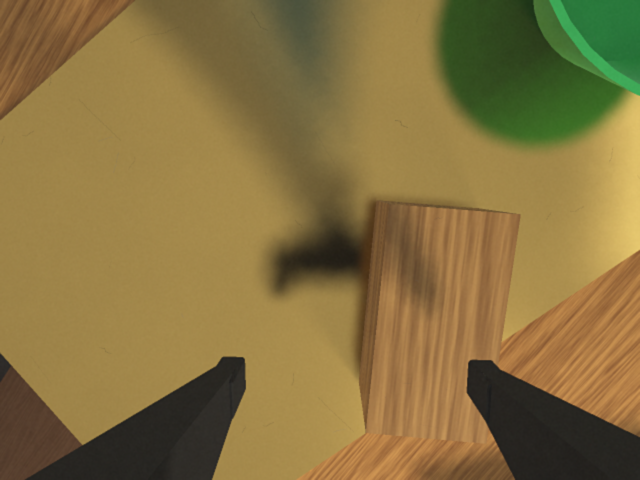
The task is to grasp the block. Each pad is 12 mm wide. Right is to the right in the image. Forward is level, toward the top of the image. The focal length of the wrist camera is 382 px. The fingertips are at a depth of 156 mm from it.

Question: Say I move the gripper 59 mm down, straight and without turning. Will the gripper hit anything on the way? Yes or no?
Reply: Yes

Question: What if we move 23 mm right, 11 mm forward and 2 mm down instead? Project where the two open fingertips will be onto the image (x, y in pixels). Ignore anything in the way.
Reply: (301, 347) and (523, 349)

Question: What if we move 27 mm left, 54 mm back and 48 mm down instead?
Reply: (219, 422) and (381, 425)

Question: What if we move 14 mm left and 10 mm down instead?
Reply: (218, 362) and (425, 364)

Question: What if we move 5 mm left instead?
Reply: (233, 373) and (453, 376)

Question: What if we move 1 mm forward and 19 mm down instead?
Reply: (255, 350) and (452, 353)
